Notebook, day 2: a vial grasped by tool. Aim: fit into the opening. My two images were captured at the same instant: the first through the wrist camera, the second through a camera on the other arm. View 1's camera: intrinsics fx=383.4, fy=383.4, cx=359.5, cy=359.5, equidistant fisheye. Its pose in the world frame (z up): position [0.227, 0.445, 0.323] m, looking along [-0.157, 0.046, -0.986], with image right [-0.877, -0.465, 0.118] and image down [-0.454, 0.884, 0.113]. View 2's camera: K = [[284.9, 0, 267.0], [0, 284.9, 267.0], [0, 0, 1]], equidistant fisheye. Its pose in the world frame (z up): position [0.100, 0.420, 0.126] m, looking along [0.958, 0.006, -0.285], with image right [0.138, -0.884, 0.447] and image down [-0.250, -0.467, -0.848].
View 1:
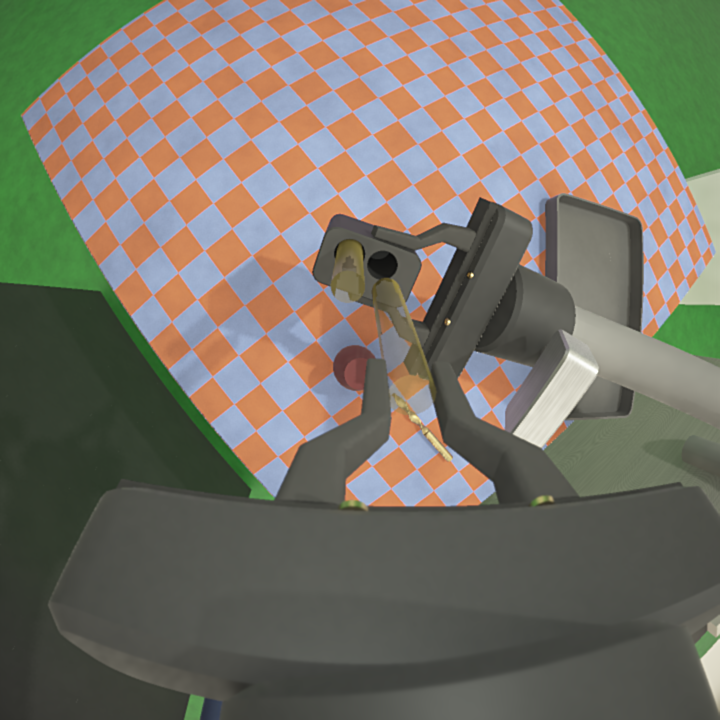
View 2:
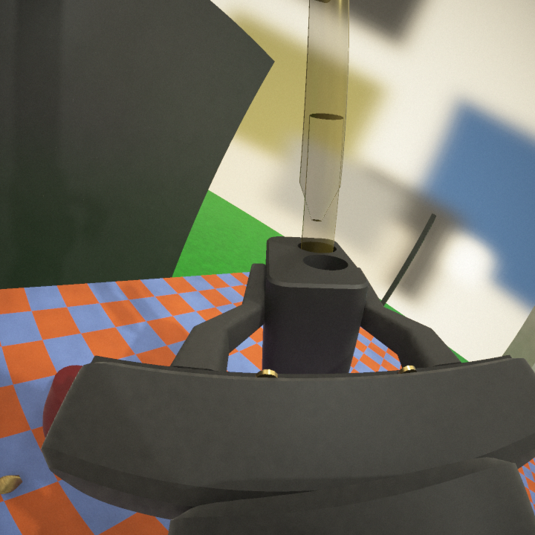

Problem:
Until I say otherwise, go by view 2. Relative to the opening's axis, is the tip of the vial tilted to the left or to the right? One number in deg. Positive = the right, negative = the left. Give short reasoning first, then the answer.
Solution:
Tip at [316, 220]
50 mm back along its center line: [326, 82]
If it were straight, that would be at [324, 82]
The difference has a component of 2.2 px to the right
At about 2.9 px/mm, that's 2.2 / 2.9 = 0.8 mm
Its back end leans asin(0.8 / 50) = 1° that way, so its tip points to the left
Answer: -1
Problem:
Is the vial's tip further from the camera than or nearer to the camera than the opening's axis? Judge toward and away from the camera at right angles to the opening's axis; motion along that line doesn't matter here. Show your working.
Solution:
View 2: tip at [316, 220], opening at [325, 261]
View 1: tip at [383, 283], opening at [382, 265]
Let g be the gap along the axis, d the offset away from view 2's camera, and s the offset to the right in view 2
s ≈ -4.9 mm
In view 2 it looks 14.4 mm out along the axis: 0.95 g + 0.32 d + 0.01 s = 14.4
In view 1 it looks 9.8 mm out along the axis: 0.28 g - 0.69 d - 0.67 s = 9.8
Solving: g = 16.2 mm, d = -2.9 mm
Answer: nearer
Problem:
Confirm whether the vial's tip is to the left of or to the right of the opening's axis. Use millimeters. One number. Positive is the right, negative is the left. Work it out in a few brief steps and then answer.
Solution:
Tip at [316, 220], opening at [325, 261]
Gap along the axis ≈ 16.2 mm
Pushed straight in, it lands at [312, 262]
Its miss has a component of 12.8 px to the left
Scale that way ≈ 2.63 px/mm
Offset = 12.8 / 2.63 = 4.9 mm
Answer: -4.9
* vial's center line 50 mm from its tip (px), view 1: [393, 320]
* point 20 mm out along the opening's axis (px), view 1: [385, 275]
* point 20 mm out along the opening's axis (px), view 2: [330, 210]
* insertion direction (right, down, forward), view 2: [-0.04, 0.93, 0.35]
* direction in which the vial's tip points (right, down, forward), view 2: [-0.06, 0.93, 0.36]
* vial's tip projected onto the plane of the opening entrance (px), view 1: [381, 274]
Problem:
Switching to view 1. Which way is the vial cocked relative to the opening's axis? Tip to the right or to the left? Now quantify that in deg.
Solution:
left, 1°
